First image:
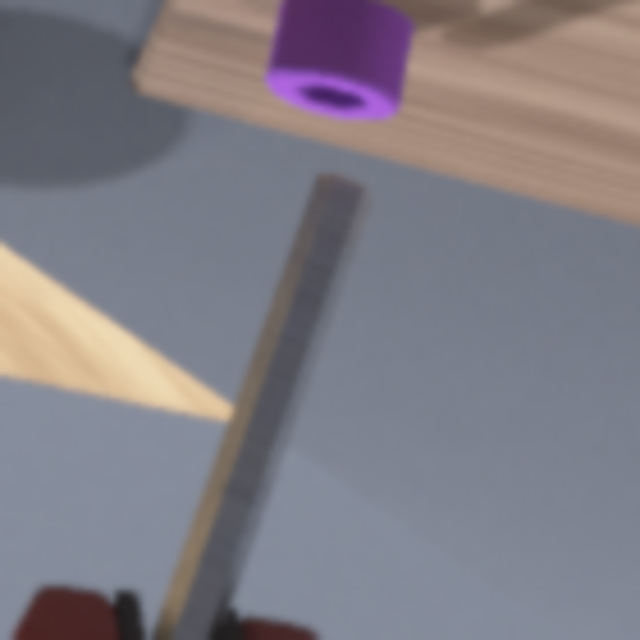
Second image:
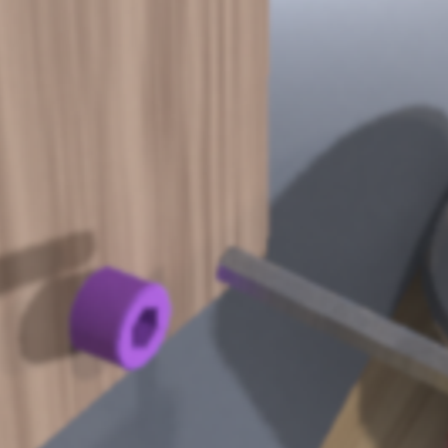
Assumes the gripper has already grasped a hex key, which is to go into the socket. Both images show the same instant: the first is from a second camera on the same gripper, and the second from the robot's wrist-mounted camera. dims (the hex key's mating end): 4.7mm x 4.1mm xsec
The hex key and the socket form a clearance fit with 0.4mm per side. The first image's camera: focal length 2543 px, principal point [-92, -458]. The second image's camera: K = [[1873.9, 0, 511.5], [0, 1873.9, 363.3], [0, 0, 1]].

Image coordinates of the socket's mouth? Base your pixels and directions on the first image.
[331, 97]
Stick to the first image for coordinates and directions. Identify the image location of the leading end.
[346, 183]
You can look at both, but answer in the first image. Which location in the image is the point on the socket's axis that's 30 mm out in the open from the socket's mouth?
[255, 505]
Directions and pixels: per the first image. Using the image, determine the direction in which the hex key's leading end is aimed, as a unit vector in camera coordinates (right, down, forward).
[0.40, -0.83, 0.39]
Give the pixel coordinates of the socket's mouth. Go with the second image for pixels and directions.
[145, 328]
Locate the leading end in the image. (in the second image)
[224, 261]
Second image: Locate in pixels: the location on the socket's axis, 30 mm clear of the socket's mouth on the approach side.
[376, 420]
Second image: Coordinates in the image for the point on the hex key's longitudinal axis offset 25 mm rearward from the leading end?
[413, 354]
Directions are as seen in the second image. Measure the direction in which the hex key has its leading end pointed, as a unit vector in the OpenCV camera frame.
[-0.88, -0.43, 0.19]
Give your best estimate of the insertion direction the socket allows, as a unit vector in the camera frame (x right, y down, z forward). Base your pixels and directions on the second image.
[-0.89, -0.33, 0.31]
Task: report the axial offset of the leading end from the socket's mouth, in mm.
3.0 mm
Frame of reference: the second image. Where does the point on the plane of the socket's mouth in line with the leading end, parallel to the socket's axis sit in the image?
[202, 253]
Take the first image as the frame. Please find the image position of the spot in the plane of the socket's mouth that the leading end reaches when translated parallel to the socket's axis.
[353, 146]
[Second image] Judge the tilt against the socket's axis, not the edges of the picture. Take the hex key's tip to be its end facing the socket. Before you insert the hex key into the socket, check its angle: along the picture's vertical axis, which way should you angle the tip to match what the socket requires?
Down
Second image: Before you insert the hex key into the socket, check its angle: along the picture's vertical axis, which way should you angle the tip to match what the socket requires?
Down
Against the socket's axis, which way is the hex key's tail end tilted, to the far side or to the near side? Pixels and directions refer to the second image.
Far side
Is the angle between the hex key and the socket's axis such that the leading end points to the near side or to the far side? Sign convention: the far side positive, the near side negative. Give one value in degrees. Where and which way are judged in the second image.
-8
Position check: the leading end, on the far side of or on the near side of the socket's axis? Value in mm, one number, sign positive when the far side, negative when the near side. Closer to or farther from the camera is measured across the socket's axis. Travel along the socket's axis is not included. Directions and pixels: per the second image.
6.0
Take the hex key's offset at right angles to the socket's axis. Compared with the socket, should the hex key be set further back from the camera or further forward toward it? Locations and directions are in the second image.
Further forward
